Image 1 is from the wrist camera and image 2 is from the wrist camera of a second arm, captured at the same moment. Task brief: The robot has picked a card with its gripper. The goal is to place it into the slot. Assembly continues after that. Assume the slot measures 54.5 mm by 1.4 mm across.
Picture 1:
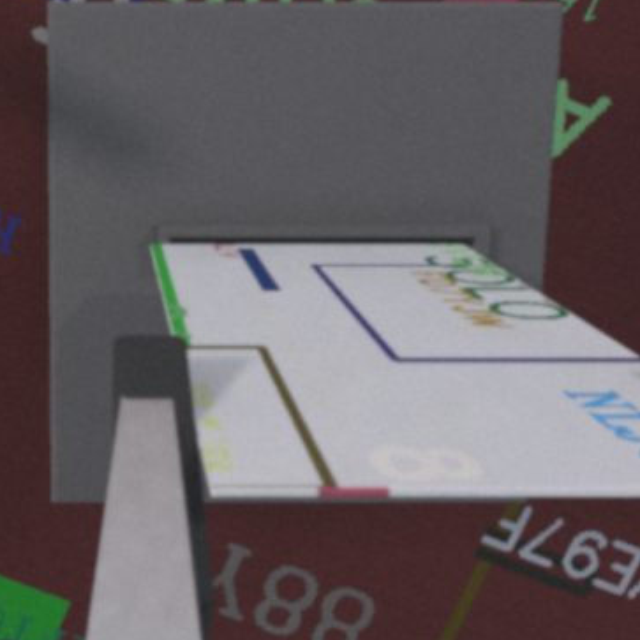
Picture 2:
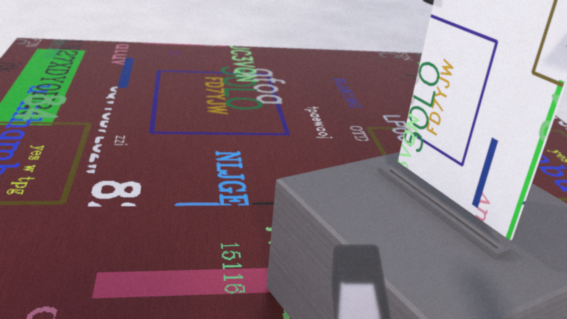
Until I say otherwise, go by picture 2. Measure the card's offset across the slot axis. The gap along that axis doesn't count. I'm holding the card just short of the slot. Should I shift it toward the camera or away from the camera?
I should shift it away from the camera.
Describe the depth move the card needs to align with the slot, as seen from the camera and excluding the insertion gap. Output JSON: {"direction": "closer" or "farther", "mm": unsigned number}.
{"direction": "farther", "mm": 3.1}
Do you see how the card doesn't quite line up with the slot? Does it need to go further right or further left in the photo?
It needs to go further left.
